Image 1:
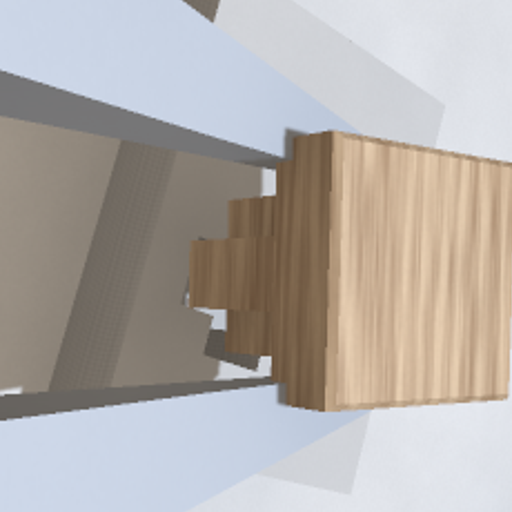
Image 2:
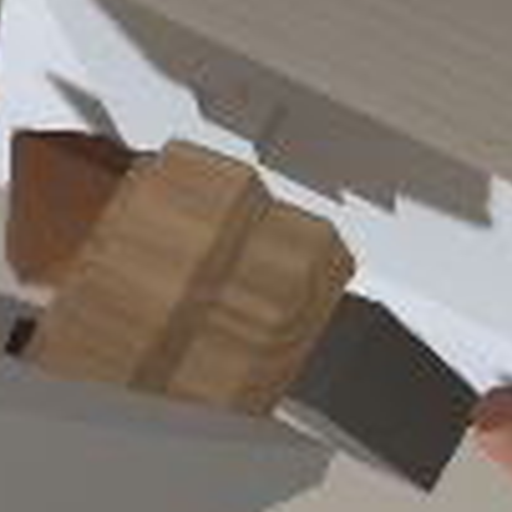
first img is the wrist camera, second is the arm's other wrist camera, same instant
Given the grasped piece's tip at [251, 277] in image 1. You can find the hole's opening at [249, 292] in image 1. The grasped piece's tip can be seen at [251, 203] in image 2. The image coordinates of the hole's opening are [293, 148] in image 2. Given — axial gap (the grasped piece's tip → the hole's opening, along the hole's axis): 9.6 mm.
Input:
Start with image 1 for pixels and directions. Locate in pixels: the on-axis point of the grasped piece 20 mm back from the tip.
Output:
[325, 277]
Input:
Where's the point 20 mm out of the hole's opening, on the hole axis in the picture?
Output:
[321, 297]
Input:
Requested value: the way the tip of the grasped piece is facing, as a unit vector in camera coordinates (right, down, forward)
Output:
[-0.66, -0.04, 0.75]
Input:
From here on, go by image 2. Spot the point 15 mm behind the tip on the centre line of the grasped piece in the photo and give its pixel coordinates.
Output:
[183, 319]
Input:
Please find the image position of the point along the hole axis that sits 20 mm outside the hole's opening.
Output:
[207, 297]
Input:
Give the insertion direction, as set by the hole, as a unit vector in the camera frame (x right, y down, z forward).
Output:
[0.50, -0.87, 0.02]
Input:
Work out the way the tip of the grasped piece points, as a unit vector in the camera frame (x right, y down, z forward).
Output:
[0.50, -0.87, 0.07]
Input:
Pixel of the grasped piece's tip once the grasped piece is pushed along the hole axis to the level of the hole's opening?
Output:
[295, 128]
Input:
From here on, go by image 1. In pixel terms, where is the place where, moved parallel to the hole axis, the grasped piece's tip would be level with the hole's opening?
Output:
[218, 276]
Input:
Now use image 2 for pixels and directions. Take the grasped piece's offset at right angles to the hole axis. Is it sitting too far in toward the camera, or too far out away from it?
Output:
Too far in toward the camera
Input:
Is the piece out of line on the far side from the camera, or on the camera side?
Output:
On the camera side, 7.3 mm.
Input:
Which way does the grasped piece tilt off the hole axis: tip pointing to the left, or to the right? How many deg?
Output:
0.0 degrees
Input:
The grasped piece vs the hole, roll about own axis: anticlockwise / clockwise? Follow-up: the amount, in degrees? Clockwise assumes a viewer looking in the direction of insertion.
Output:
15.6 degrees anticlockwise
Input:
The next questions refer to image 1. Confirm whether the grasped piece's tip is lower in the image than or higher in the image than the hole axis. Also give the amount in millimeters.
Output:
2.7 mm higher
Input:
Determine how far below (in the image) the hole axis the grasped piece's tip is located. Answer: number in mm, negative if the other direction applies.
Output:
-2.7
